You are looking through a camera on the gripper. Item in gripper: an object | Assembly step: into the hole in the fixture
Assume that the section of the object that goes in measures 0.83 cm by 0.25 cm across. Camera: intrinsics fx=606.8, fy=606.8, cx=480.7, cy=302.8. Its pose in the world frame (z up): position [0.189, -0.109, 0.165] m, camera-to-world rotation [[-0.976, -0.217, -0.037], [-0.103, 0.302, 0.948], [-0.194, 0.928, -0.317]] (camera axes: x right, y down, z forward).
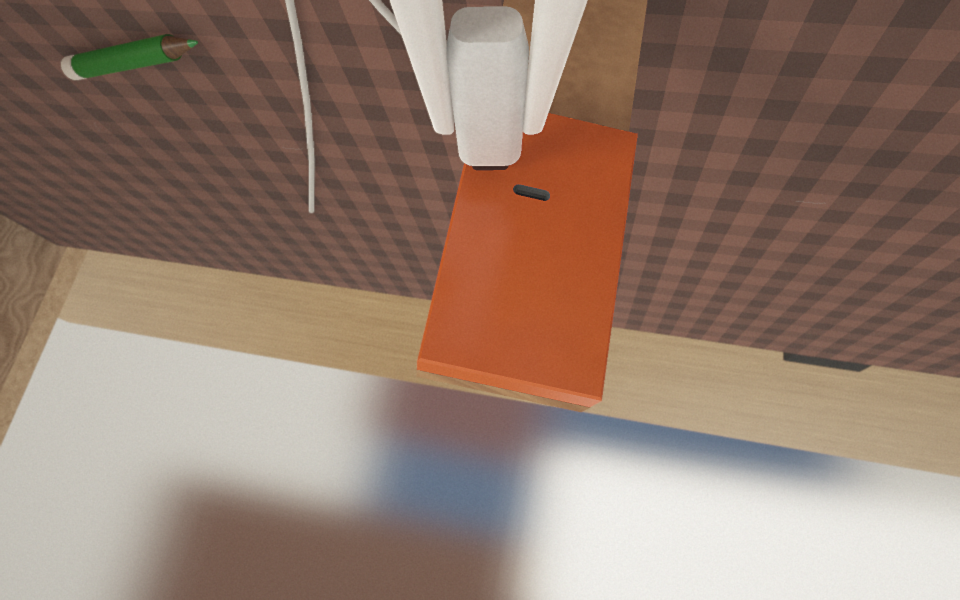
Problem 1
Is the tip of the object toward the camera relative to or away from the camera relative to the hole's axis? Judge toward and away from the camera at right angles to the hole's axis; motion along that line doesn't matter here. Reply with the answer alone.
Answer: away
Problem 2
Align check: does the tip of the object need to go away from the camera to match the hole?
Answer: no
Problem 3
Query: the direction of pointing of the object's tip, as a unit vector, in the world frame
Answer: [-0.11, 0.99, -0.09]
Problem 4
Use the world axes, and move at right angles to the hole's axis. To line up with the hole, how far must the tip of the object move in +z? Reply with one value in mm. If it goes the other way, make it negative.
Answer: 3
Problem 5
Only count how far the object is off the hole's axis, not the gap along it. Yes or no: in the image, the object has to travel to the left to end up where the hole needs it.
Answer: No
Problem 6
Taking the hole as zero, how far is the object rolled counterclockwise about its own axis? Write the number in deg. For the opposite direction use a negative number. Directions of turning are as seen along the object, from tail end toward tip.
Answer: 11
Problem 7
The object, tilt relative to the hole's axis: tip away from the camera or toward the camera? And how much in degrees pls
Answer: away, 6°
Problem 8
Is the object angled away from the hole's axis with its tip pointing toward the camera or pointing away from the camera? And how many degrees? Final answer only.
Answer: away, 6°
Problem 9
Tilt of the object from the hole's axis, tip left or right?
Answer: right
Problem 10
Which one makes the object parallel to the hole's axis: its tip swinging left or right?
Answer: left
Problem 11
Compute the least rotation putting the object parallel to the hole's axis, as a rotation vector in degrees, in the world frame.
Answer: [5, 0, -6]
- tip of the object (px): (490, 165)
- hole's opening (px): (531, 192)
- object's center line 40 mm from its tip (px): (487, 50)
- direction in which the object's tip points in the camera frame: [0.03, 0.24, 0.97]
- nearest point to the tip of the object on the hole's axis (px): (533, 188)
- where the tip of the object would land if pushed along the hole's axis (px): (489, 169)
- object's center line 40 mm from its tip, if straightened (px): (519, 36)
